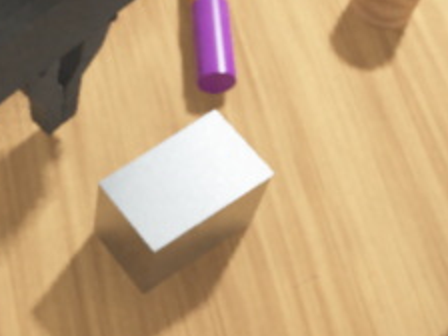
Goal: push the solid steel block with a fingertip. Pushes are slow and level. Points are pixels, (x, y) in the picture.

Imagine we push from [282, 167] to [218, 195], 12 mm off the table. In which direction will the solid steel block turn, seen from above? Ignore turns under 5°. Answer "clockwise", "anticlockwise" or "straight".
straight
